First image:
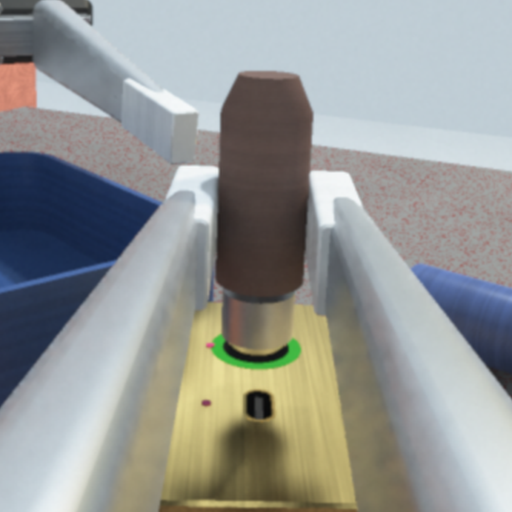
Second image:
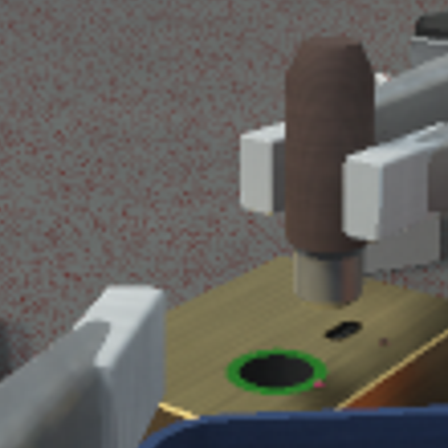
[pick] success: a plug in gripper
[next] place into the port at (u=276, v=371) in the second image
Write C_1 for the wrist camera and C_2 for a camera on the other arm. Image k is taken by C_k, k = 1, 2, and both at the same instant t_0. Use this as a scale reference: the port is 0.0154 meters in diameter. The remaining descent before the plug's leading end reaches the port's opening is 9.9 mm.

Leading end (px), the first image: [256, 342]
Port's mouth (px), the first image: [255, 347]
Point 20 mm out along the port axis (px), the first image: [259, 265]
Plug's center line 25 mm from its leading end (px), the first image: [261, 226]
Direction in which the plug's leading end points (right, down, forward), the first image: [-0.04, 0.97, 0.24]
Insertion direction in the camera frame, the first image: [-0.04, 0.97, 0.24]
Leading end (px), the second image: [328, 300]
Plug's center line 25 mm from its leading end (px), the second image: [329, 186]
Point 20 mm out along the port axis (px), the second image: [275, 280]
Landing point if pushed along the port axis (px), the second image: [327, 342]
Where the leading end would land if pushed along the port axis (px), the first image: [254, 386]
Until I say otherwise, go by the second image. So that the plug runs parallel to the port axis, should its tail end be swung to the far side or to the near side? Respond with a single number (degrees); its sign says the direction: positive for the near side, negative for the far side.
0
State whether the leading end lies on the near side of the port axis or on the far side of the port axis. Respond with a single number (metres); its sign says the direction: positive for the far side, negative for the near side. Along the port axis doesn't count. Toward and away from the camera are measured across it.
0.0137
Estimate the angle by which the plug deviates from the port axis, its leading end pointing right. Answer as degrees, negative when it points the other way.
0
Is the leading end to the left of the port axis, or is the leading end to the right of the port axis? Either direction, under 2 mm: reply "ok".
Right
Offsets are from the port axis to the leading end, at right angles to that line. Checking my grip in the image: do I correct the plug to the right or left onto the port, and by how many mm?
Left, 10.8 mm
